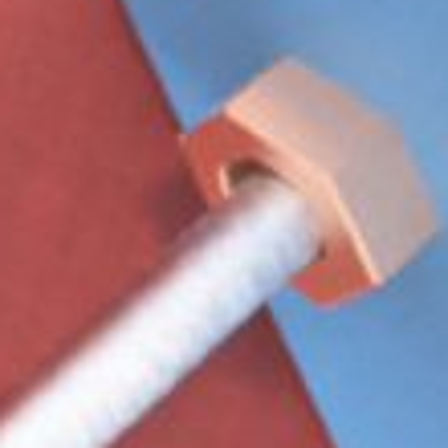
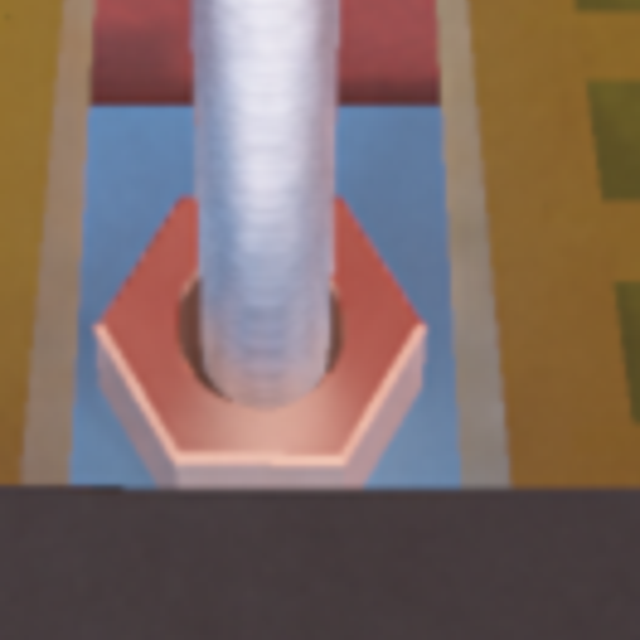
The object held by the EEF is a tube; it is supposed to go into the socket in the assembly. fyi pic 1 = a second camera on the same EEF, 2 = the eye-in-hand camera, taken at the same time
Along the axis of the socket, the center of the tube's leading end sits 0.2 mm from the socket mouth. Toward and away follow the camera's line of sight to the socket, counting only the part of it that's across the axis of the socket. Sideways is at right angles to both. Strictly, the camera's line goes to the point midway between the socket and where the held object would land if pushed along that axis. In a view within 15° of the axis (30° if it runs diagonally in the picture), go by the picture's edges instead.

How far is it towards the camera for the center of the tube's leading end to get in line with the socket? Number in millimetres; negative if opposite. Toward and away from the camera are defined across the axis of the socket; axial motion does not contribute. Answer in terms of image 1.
-1.5
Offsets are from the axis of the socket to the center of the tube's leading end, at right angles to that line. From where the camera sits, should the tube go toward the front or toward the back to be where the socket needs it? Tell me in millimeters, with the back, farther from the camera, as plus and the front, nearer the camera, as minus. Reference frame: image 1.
+1.5 mm
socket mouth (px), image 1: (271, 209)
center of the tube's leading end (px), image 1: (284, 212)
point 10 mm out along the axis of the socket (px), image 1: (192, 280)
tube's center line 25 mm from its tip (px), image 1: (75, 399)
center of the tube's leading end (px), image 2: (265, 350)
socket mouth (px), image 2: (260, 324)
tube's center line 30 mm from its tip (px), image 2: (265, 100)
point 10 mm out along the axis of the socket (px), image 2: (260, 247)
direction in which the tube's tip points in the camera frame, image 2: [0.00, 0.59, 0.81]
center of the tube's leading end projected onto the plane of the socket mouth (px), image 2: (265, 351)
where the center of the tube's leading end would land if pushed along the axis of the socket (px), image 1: (285, 211)
